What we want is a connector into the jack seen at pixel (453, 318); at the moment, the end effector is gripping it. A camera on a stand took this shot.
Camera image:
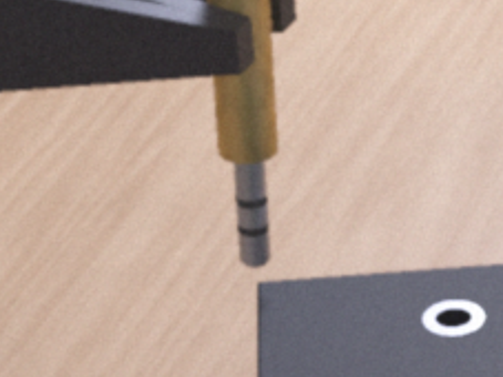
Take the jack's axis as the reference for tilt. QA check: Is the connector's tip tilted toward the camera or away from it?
The tip is tilted 3° toward the camera.
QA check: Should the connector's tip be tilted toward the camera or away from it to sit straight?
The tip should be tilted 3° away from the camera.
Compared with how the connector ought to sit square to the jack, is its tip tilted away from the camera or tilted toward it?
Toward it
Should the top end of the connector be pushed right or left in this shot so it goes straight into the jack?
Left.
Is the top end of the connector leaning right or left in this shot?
Right.
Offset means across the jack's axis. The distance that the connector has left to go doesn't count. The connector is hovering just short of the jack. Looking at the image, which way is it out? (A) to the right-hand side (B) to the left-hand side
B
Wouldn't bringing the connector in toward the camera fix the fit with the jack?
Yes
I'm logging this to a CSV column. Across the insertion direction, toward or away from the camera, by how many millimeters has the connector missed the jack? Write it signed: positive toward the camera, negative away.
-10.4
